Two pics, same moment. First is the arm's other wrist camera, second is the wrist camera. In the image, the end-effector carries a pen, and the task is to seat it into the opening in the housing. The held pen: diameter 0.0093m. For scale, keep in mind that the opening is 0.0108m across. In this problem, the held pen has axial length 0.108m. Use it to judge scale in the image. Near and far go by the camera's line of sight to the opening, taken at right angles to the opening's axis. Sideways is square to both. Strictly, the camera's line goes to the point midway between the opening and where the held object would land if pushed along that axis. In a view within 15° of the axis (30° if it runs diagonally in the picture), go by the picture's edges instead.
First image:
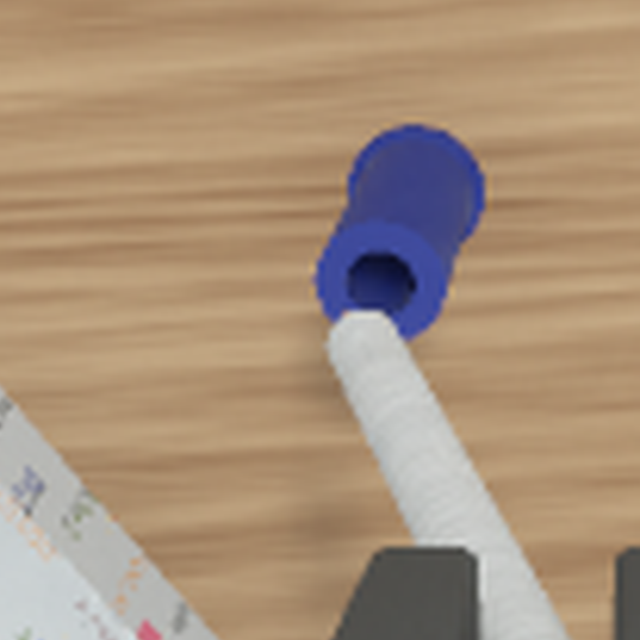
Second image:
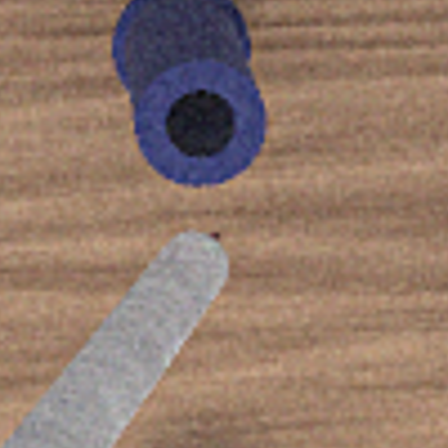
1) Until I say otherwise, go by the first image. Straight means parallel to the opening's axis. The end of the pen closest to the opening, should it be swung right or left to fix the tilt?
It should be swung right.
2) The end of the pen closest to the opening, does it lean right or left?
It leans left.
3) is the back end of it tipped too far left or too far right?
right
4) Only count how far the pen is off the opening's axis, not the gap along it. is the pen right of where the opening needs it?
no
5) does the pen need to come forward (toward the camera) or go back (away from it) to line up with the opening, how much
back, 6.3 mm
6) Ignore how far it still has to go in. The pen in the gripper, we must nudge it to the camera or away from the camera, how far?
Away from the camera, 6.3 mm.
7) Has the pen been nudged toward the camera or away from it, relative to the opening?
Toward it
